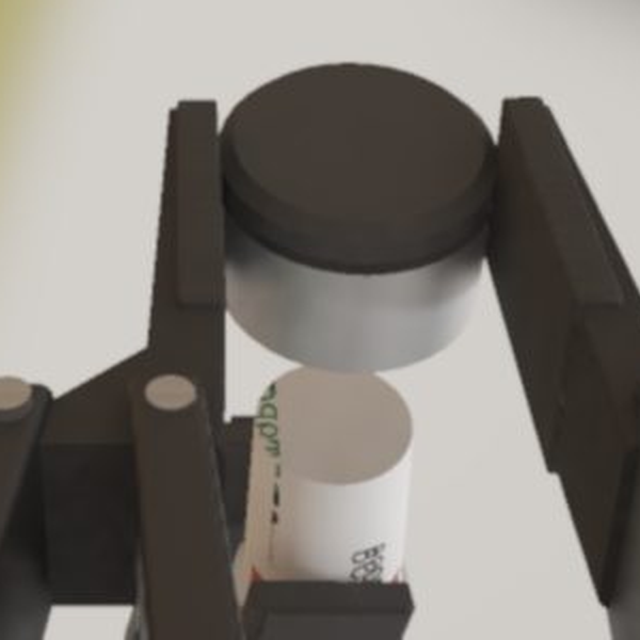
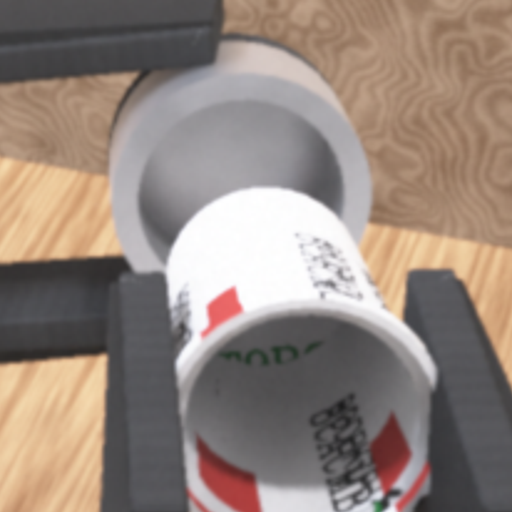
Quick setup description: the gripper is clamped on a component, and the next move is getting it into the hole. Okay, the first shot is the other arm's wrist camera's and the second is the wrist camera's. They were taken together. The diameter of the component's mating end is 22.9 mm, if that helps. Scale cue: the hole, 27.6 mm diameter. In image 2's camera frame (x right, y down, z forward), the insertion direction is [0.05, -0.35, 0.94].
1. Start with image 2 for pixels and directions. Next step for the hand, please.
It's lined up and straight, so push it straight in.

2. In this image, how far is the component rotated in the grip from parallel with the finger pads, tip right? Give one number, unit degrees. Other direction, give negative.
0
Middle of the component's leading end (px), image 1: (333, 421)
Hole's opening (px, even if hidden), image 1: (346, 275)
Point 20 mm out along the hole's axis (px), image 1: (337, 376)
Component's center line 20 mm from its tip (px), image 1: (326, 506)
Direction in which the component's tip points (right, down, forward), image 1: [-0.03, -0.78, -0.62]
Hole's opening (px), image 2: (240, 199)
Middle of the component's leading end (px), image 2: (262, 281)
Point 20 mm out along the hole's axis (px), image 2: (255, 252)
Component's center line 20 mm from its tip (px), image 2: (281, 349)
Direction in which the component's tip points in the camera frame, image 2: [0.05, -0.35, 0.94]
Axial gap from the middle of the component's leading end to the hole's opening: 29.7 mm
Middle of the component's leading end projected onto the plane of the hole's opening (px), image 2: (240, 199)
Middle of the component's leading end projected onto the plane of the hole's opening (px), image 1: (346, 275)
